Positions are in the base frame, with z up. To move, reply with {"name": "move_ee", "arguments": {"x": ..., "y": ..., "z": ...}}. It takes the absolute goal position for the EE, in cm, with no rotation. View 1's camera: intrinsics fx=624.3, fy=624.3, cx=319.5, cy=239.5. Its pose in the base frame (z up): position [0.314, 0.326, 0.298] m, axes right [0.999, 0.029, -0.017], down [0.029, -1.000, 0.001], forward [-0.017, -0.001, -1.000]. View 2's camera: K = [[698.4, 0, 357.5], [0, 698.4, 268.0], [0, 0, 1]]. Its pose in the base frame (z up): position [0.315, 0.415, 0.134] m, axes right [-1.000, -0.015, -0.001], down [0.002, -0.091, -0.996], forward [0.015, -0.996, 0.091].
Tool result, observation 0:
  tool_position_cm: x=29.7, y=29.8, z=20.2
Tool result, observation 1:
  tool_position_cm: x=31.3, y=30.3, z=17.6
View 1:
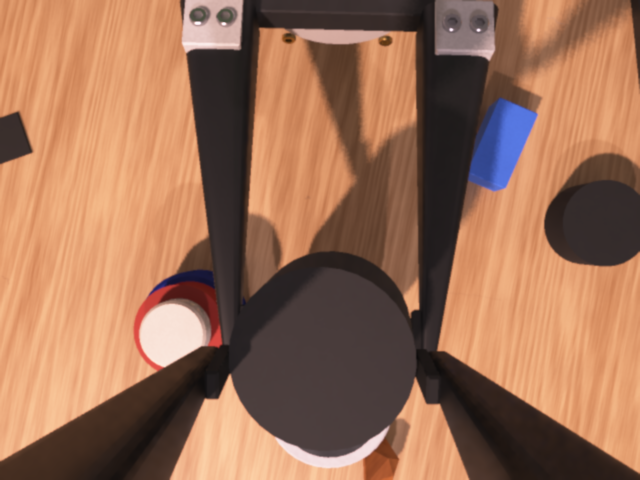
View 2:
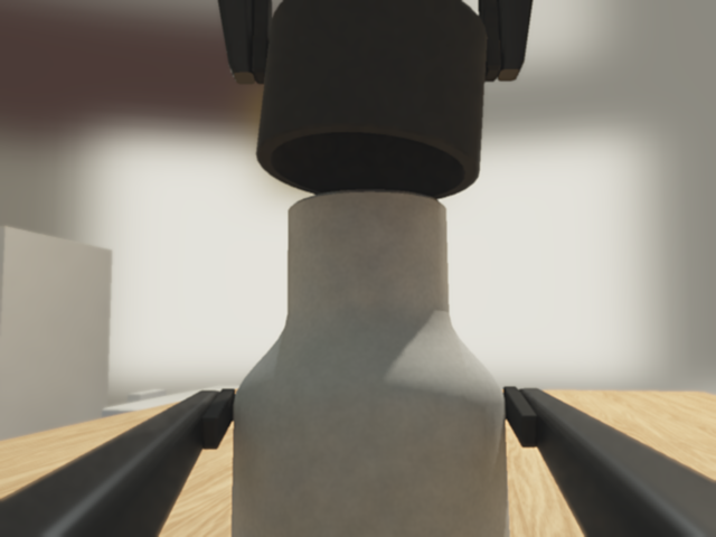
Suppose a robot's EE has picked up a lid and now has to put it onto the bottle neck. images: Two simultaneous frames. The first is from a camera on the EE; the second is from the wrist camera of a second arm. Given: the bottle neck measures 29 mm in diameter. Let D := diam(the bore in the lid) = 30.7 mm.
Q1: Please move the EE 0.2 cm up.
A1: {"name": "move_ee", "arguments": {"x": 31.3, "y": 30.3, "z": 17.8}}
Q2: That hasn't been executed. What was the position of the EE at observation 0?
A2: x=29.7, y=29.8, z=20.2
